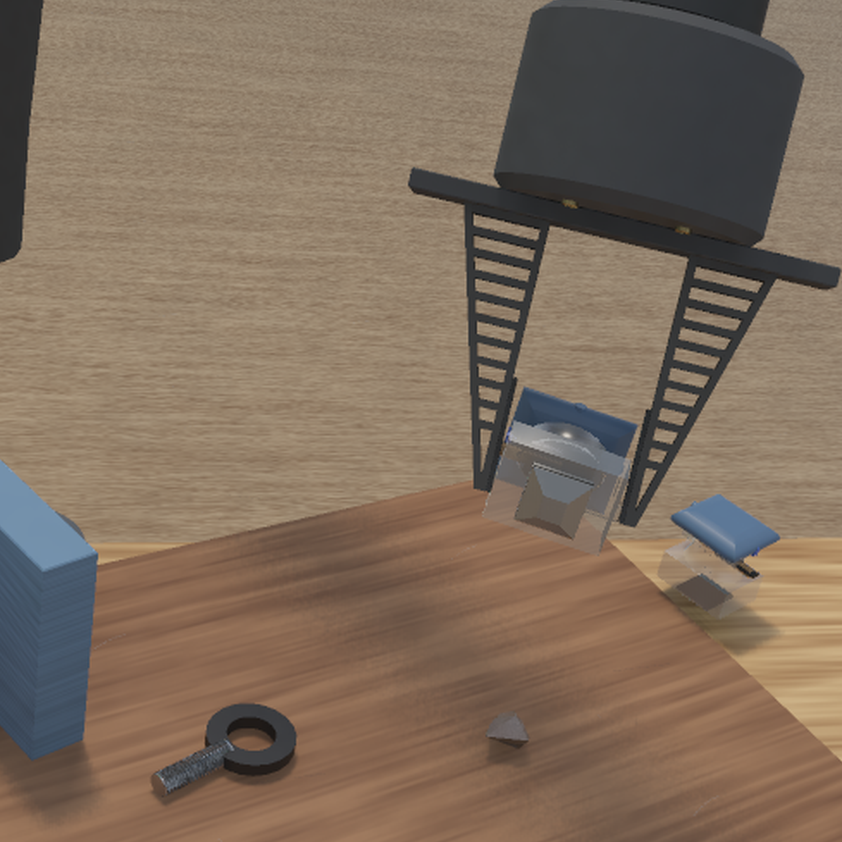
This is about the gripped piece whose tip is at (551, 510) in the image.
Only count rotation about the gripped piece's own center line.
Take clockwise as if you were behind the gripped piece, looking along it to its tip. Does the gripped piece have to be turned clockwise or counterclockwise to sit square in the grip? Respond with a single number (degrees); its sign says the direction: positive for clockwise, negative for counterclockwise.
6
